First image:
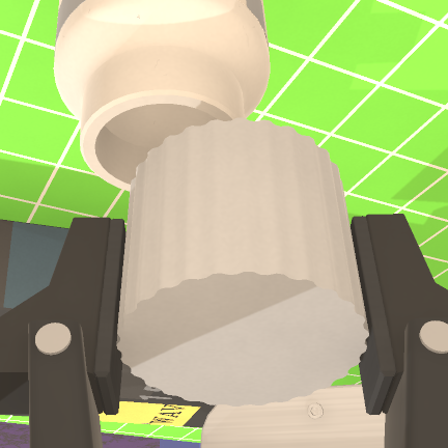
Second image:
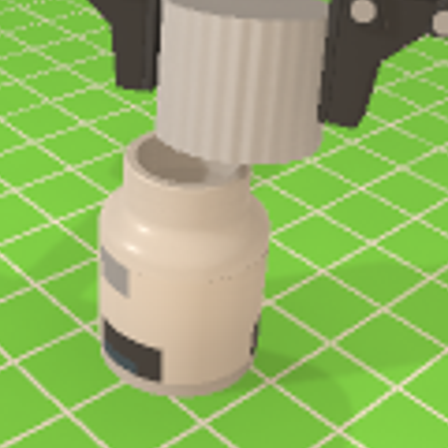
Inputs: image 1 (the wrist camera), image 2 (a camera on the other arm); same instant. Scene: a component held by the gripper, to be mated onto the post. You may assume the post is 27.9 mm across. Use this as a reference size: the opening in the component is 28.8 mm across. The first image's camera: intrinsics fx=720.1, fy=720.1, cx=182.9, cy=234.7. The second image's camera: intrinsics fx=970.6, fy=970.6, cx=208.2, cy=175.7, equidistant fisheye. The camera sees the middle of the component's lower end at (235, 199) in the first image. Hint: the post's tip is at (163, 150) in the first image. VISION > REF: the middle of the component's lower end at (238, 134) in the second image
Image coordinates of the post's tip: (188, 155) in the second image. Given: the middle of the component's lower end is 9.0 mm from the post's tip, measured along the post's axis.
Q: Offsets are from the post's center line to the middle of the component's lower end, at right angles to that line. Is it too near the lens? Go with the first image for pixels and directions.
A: No

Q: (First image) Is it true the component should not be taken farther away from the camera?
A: Yes

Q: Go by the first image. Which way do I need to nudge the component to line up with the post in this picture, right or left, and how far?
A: Left, 11.4 mm

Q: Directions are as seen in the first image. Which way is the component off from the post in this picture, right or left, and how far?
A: Right, 11.4 mm

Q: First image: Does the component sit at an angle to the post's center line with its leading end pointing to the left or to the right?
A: right

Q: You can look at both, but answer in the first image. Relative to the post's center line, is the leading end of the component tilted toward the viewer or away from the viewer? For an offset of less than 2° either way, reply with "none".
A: away
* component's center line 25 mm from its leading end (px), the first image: (240, 329)
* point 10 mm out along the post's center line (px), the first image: (164, 199)
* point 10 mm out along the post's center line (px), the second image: (190, 114)
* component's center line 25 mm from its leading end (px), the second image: (249, 16)
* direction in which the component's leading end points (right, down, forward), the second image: [-0.07, 0.93, 0.37]
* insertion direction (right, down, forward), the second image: [-0.06, 0.86, 0.51]
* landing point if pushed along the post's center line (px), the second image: (235, 172)
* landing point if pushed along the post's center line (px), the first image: (231, 155)

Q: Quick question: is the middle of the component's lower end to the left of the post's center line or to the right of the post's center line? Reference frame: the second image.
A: right

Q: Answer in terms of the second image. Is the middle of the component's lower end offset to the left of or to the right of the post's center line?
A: right

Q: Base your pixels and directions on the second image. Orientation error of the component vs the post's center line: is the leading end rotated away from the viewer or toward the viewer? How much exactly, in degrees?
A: toward, 9°

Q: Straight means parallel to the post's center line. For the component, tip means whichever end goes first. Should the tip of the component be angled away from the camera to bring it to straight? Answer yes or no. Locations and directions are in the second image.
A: yes
